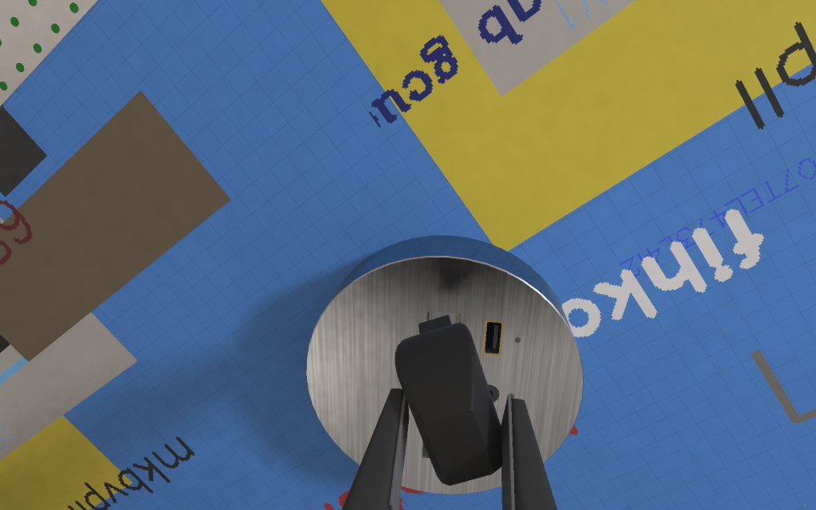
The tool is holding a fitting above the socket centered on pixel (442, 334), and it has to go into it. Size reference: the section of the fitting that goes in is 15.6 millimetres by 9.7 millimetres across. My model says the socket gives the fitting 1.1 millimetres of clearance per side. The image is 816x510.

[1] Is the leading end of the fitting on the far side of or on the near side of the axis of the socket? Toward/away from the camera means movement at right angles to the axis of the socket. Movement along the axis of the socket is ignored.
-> near side

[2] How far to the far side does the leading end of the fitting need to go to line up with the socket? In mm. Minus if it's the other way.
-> 11
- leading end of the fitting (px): [440, 338]
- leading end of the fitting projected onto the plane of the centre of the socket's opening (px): [443, 307]

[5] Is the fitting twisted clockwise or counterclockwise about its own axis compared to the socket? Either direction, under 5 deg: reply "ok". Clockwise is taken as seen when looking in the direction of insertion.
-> counterclockwise

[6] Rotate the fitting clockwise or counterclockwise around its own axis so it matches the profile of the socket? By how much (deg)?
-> 19 deg clockwise
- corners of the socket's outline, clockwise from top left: [427, 311], [460, 313], [457, 356], [425, 354]
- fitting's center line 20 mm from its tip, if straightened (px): [436, 374]

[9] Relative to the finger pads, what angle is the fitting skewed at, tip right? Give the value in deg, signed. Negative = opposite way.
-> -8

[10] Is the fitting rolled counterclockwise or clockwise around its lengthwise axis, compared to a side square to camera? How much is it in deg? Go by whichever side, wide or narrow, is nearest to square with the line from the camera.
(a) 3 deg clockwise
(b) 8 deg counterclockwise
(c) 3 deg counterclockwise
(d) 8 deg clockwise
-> b

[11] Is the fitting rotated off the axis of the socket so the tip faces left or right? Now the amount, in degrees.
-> 8 deg left

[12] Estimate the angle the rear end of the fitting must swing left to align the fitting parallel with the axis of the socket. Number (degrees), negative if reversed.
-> 8

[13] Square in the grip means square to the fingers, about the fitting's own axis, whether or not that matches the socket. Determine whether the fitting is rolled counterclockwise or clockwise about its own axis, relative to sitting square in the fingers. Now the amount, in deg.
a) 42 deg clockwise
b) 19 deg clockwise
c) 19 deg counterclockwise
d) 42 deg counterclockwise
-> c
